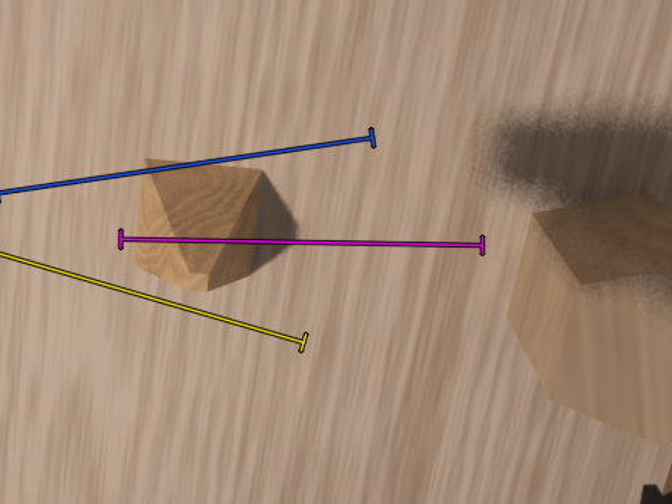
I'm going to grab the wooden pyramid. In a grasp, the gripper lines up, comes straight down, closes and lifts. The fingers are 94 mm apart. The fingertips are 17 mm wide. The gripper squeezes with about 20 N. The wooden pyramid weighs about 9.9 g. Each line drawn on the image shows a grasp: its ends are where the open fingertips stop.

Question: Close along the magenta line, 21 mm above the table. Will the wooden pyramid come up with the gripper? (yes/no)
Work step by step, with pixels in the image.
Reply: Open fingertips: (120, 239) and (482, 245)
Way in: clear.
The fingers overlap it by 19 mm from their tips.
Width at the pads: 17 mm
Once gripped, the pads press on it about 20° from head-on.
Weight: about 9.9 g
Center of mass: (197, 235), 2 mm horizontally from the middle of where it's gripped
The pads can hold that.
Answer: yes
